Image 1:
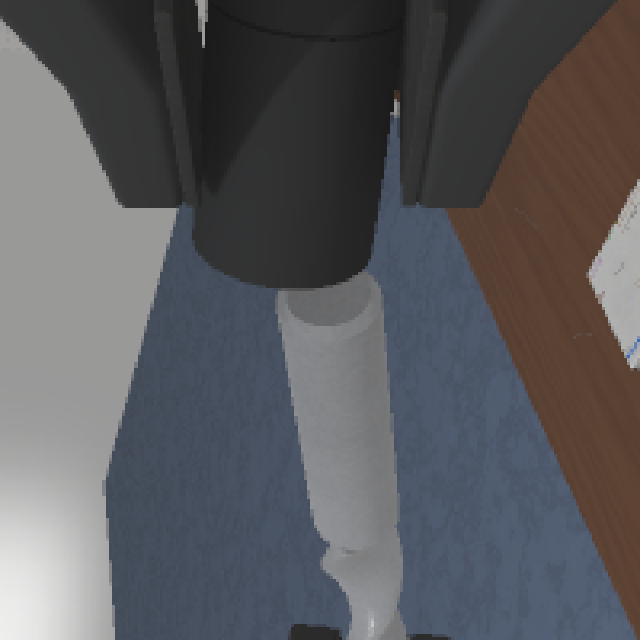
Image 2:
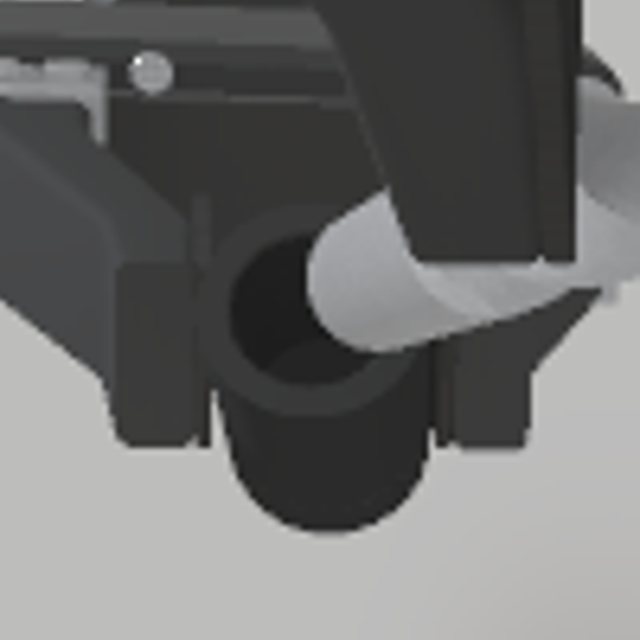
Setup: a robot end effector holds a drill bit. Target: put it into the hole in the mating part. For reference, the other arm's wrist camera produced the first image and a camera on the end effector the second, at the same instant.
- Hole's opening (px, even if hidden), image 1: x=282, y=241
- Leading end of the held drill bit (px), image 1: x=328, y=293
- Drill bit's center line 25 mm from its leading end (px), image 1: x=344, y=422
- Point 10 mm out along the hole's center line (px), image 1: x=274, y=317
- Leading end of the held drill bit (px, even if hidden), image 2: x=375, y=281
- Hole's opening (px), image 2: x=311, y=308
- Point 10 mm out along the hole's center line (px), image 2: x=305, y=266
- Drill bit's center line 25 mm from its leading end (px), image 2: x=430, y=256
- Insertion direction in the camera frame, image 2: [-0.10, 0.28, 0.95]
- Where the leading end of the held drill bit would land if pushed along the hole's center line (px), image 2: x=377, y=307
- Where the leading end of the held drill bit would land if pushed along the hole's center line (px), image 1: x=334, y=246
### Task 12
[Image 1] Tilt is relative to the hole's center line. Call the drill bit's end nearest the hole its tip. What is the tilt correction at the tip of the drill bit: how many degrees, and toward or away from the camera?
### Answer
18° away from the camera
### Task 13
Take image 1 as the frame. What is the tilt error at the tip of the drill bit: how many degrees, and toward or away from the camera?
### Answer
18° toward the camera
